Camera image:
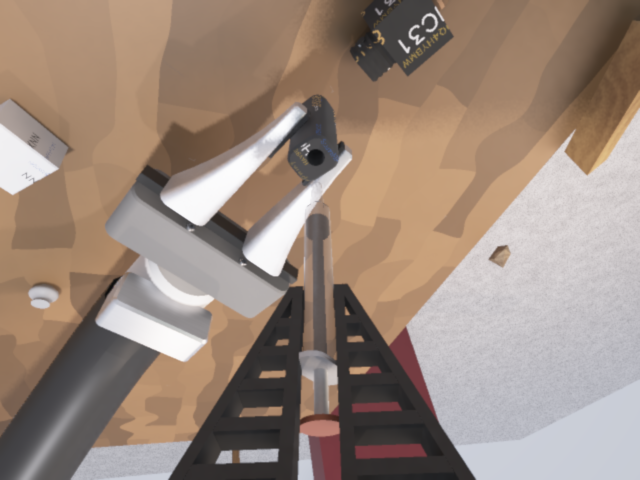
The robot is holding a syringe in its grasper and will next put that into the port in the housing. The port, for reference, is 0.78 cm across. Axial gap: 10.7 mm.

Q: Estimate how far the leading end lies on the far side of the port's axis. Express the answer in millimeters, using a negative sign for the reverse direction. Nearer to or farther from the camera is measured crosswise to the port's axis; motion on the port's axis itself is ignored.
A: 7.7
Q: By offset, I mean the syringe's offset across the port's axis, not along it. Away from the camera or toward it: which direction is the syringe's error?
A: Away from the camera.
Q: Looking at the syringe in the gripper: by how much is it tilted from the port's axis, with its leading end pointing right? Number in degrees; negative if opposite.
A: -1
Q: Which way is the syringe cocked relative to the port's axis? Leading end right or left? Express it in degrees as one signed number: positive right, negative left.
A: -1
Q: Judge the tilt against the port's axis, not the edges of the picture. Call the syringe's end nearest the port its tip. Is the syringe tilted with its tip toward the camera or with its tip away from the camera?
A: It's tilted 10° with its tip toward the camera.
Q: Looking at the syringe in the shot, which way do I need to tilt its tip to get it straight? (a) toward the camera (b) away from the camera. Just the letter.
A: b
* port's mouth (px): (315, 157)
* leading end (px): (316, 185)
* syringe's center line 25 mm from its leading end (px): (317, 227)
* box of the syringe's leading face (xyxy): [311, 181, 321, 189]
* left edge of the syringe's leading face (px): (311, 185)
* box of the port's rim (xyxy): [306, 149, 324, 165]
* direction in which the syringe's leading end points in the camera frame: [-0.02, -0.72, 0.69]
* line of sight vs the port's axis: 25 degrees
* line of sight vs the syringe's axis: 38 degrees
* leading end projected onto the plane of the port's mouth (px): (316, 173)
